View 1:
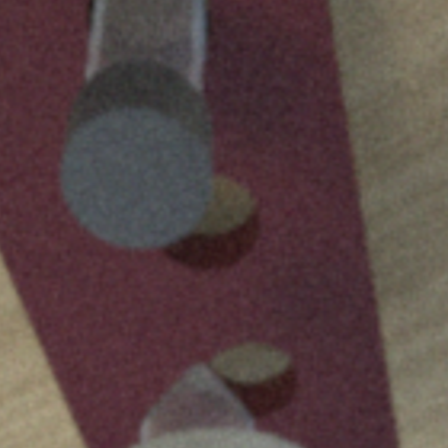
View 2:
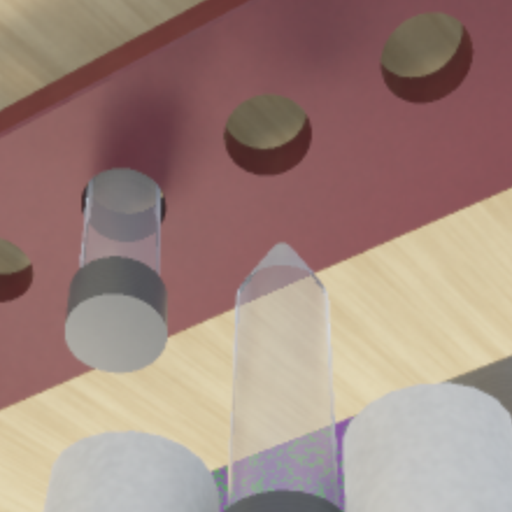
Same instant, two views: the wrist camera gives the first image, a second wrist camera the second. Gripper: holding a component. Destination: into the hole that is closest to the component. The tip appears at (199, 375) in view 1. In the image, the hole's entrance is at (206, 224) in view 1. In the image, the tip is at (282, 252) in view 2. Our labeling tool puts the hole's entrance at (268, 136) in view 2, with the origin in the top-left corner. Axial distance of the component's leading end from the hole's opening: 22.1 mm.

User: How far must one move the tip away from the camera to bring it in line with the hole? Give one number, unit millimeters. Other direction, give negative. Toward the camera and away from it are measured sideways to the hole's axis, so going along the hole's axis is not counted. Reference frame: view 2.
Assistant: -0.4
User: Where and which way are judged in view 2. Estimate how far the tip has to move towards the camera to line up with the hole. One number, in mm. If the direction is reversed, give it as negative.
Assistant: +0.4
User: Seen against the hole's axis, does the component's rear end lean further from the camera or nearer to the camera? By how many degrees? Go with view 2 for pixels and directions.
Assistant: further, 0.2 degrees
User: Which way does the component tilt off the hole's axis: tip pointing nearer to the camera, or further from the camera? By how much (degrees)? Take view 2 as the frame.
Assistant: nearer, 0.2 degrees
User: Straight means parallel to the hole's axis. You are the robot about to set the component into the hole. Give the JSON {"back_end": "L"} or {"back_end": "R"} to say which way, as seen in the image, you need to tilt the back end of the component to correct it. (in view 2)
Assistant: {"back_end": "R"}
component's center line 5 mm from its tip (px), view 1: (198, 412)
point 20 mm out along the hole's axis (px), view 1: (204, 359)
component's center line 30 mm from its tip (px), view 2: (282, 471)
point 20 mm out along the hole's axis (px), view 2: (280, 236)
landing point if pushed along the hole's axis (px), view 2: (268, 139)
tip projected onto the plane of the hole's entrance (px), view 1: (202, 224)
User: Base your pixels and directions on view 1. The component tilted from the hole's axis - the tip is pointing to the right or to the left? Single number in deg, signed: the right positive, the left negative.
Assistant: -0.1
